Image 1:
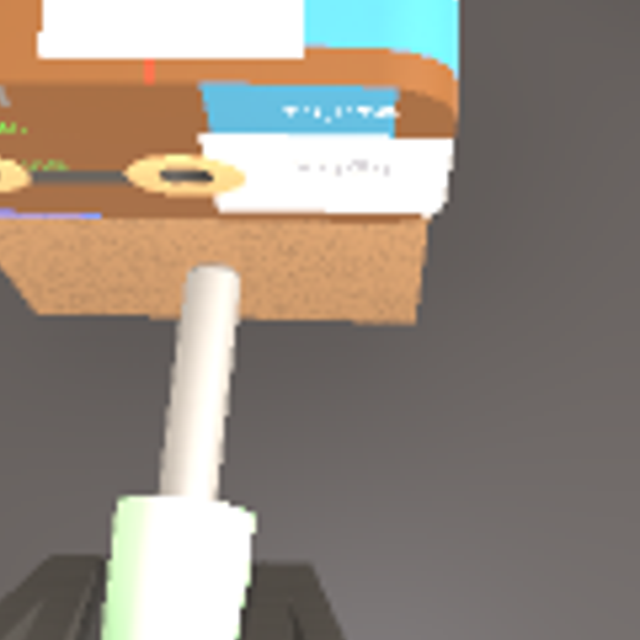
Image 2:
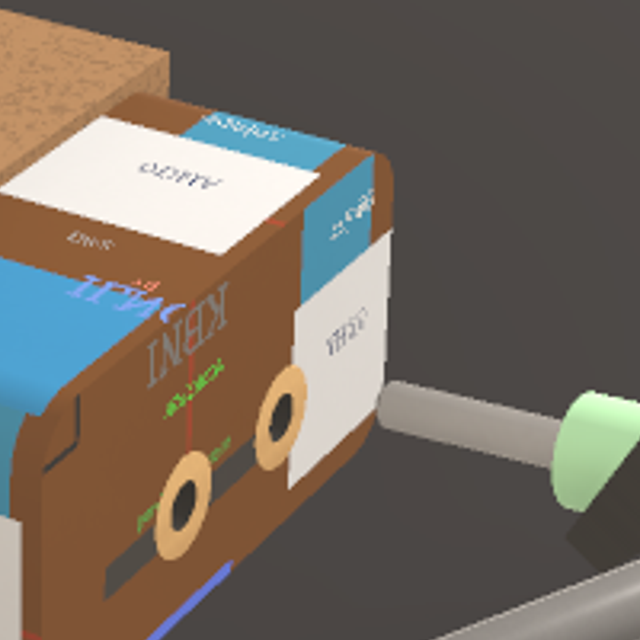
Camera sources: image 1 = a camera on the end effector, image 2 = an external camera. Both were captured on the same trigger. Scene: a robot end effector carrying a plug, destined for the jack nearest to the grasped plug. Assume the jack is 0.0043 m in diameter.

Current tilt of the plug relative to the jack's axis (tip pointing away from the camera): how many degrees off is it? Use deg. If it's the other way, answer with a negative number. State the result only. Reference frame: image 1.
5
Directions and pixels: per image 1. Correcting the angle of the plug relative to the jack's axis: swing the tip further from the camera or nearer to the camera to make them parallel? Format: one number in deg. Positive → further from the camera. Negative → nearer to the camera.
-5
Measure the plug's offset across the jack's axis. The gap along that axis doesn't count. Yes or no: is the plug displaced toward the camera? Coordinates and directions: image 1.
Yes
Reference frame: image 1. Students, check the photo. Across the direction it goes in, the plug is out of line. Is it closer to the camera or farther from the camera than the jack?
Closer
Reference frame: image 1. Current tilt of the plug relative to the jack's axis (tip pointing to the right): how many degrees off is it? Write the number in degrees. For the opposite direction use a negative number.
4
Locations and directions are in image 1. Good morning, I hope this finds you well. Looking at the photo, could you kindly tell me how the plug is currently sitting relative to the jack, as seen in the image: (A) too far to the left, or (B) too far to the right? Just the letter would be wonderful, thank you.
B
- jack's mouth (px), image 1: (185, 176)
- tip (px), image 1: (214, 269)
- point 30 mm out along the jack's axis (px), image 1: (164, 575)
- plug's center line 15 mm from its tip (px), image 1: (190, 470)
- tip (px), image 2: (383, 402)
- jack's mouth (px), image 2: (281, 417)
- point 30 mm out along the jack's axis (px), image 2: (614, 520)
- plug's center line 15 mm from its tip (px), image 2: (546, 442)
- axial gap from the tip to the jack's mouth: 8.0 mm
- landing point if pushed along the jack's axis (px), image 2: (298, 376)
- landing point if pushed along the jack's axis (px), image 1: (220, 165)
